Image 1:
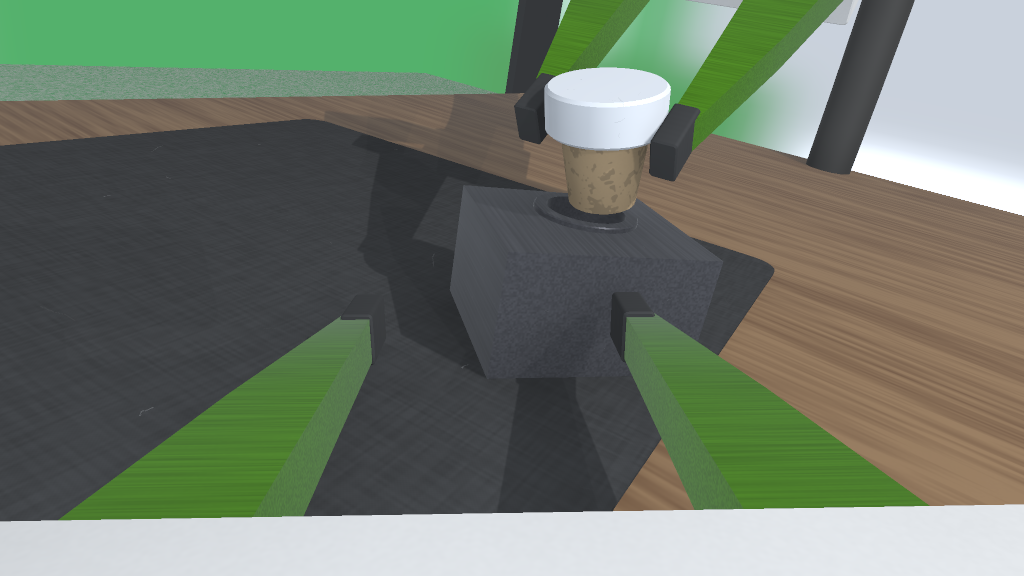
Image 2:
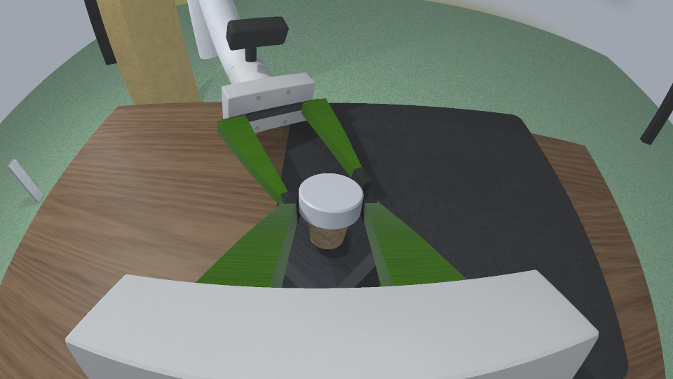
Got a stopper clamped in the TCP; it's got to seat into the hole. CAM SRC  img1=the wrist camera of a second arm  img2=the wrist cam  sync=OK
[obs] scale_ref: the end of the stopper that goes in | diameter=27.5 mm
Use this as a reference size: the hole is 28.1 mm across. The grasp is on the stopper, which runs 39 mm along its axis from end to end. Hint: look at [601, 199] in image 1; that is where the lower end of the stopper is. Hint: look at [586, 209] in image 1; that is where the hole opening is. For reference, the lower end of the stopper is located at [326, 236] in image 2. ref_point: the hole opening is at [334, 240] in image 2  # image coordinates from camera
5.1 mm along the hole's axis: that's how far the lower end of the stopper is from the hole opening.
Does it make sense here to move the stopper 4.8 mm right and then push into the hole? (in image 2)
No. Tilt the stopper's top 5° left and 14° to the near side, pivoting on its bottom. Then make that move, and guide it straight in.
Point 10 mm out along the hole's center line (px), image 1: [592, 181]
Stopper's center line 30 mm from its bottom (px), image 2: [330, 202]
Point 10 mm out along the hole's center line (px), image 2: [334, 232]
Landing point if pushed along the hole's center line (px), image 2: [327, 240]
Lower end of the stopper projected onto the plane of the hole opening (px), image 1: [598, 213]
